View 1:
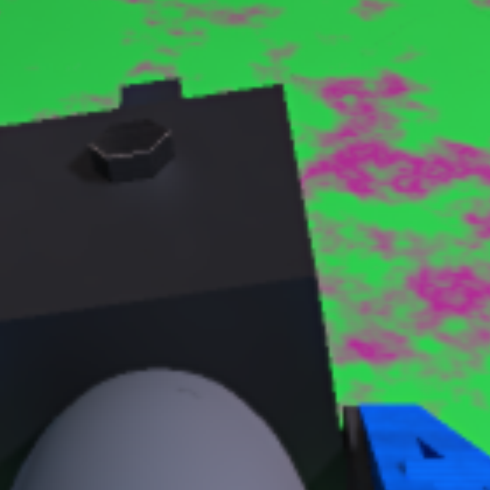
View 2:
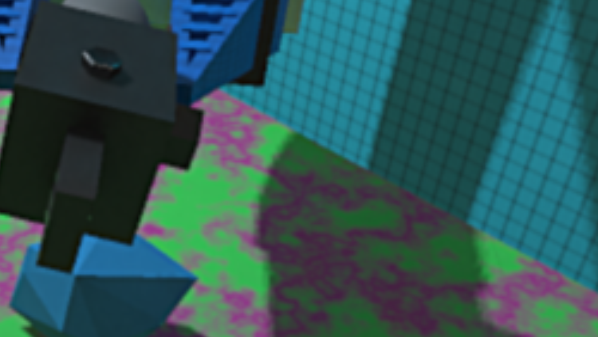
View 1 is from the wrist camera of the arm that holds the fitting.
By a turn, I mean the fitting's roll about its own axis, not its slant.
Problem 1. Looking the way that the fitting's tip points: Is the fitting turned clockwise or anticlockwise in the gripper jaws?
anticlockwise

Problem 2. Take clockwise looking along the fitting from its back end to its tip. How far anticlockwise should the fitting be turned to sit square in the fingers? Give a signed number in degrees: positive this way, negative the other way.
-10

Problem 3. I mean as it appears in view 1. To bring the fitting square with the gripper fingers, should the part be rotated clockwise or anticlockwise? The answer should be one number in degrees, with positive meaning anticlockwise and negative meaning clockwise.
-10
